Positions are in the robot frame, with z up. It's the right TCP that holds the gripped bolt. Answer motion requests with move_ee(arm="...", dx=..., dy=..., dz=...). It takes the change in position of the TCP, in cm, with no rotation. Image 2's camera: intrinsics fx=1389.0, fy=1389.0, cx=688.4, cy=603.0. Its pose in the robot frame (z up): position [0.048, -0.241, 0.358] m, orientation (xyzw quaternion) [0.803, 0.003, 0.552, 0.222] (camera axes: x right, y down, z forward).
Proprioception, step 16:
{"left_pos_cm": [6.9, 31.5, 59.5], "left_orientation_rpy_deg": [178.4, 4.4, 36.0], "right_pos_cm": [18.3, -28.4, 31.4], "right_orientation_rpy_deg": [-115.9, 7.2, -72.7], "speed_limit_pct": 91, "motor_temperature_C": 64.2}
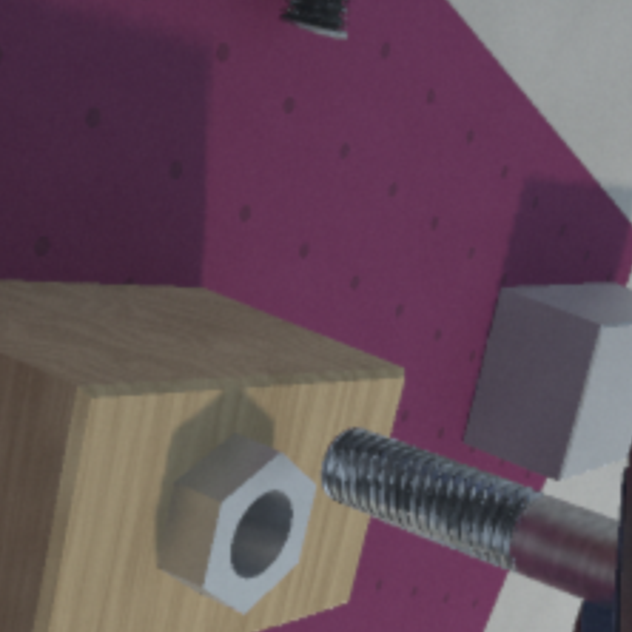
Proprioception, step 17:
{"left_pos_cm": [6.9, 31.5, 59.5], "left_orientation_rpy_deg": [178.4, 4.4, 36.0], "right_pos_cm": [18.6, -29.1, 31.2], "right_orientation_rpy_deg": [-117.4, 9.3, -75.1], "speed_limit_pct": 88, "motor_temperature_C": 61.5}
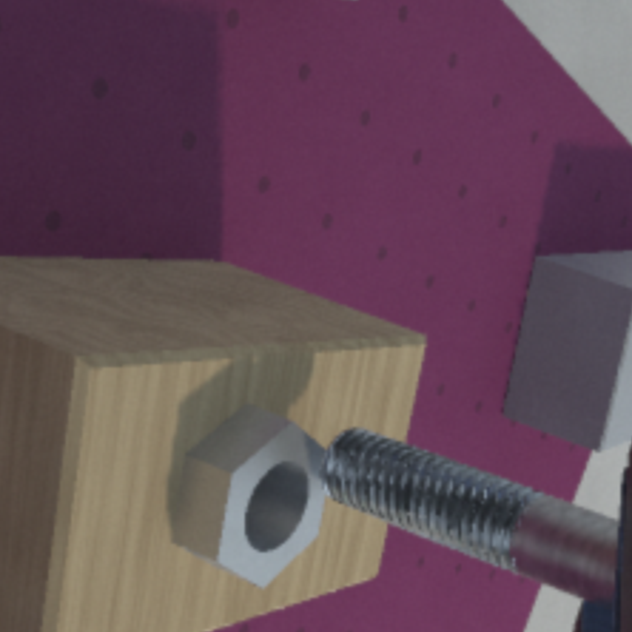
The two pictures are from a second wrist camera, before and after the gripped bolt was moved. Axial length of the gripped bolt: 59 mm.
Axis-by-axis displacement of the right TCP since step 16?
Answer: [0.3, -0.7, -0.2]
